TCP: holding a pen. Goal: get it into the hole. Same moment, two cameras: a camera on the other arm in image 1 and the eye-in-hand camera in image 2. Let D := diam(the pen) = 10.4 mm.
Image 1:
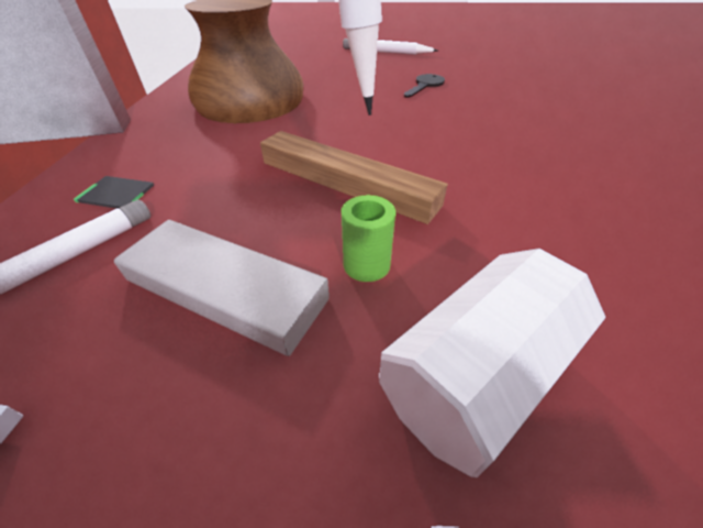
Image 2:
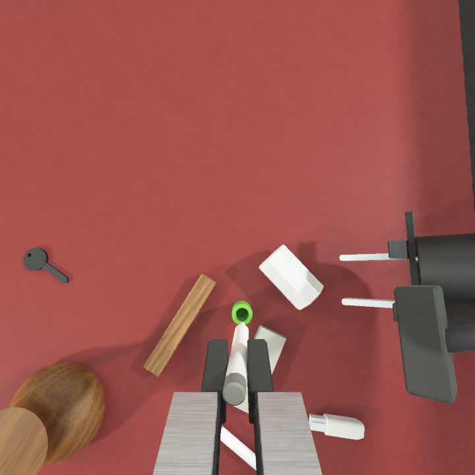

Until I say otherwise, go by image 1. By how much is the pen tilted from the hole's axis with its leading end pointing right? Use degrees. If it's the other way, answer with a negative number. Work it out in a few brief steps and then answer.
Leading end at (369, 115)
20 mm back along its center line: (362, 37)
If it were straight, that would be at (371, 37)
The difference has a component of 9.1 px left
At about 3.8 px/mm, that's 9.1 / 3.8 = 2.4 mm
Its back end leans asin(2.4 / 20) = 7° that way, so its leading end points right
=> 7
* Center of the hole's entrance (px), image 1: (368, 210)
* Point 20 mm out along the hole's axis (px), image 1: (369, 162)
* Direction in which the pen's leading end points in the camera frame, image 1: [0.13, 0.74, 0.67]
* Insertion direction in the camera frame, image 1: [0.01, 0.70, 0.72]
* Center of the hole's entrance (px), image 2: (242, 314)
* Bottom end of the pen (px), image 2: (242, 321)
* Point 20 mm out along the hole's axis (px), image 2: (242, 318)
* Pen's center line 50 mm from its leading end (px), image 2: (240, 345)
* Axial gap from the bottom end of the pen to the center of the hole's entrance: 35.7 mm
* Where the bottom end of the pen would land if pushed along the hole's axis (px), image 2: (242, 314)
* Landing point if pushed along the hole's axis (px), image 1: (367, 210)
